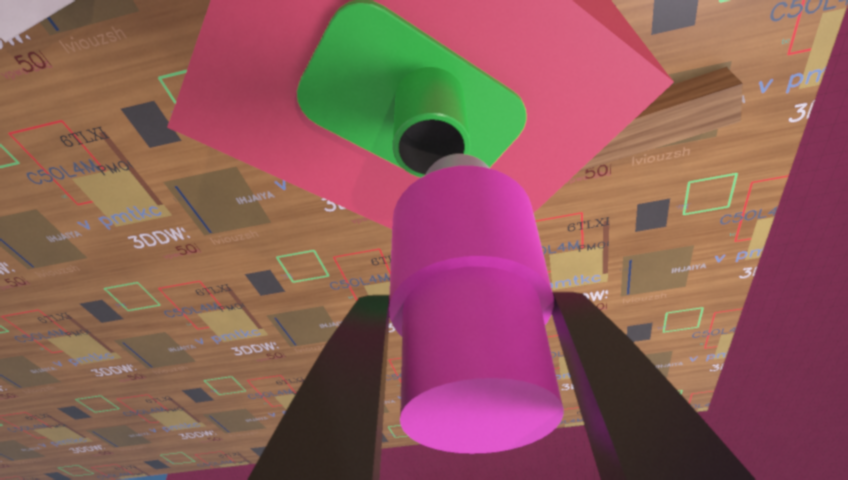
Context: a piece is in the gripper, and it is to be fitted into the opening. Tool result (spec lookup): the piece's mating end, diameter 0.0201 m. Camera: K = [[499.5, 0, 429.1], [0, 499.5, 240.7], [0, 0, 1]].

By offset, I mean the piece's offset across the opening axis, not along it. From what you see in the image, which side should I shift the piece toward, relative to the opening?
The left
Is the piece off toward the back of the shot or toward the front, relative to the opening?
Toward the back
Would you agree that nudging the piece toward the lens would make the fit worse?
No
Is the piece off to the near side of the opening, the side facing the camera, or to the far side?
far
